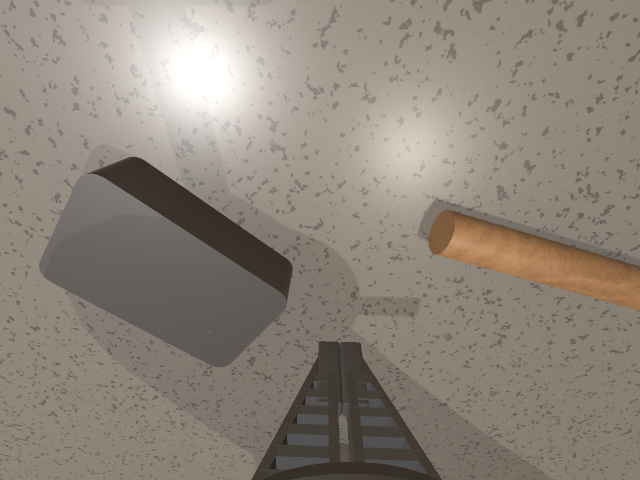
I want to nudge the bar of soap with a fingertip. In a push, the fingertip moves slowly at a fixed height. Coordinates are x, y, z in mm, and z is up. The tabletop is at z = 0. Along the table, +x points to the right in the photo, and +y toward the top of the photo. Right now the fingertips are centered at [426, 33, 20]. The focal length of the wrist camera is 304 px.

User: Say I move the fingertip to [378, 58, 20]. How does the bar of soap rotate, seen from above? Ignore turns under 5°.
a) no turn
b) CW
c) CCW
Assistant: a
